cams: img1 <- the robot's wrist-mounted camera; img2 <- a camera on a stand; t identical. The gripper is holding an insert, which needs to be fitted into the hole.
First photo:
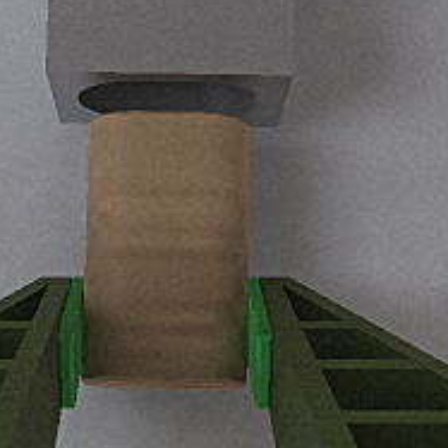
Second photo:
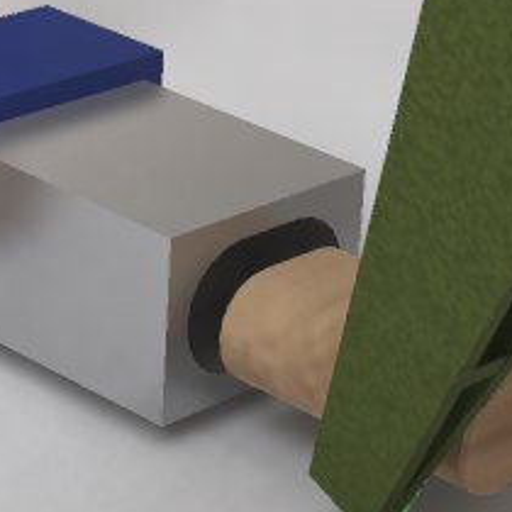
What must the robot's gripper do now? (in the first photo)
It's lined up and straight, so push it straight in.
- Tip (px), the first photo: (169, 124)
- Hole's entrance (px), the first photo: (169, 100)
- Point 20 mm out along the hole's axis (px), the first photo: (166, 253)
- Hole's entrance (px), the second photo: (265, 295)
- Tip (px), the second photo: (285, 311)
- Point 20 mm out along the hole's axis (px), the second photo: (405, 359)
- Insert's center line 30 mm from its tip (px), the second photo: (501, 410)
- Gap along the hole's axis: 2.9 mm
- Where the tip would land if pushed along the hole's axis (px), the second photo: (265, 302)
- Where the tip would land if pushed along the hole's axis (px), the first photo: (169, 102)
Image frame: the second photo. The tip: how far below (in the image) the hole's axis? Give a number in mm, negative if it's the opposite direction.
0.7
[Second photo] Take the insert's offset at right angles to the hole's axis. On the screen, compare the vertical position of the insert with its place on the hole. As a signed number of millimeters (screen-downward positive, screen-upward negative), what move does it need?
-0.7 mm
